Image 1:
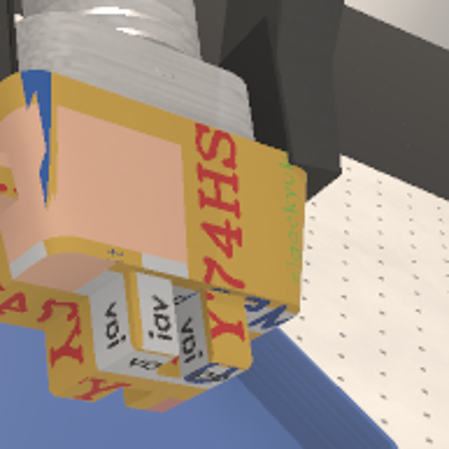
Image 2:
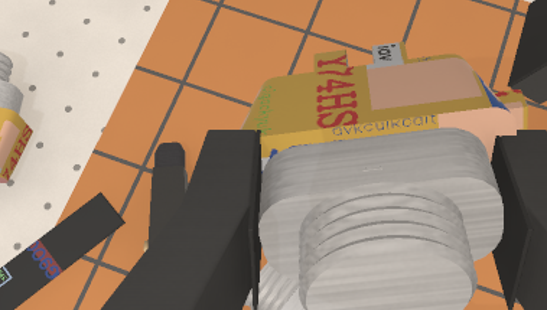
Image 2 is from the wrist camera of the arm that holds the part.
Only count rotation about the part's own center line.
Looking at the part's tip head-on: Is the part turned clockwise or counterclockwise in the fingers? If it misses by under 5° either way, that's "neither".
Clockwise
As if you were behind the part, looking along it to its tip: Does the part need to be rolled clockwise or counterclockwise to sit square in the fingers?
Clockwise
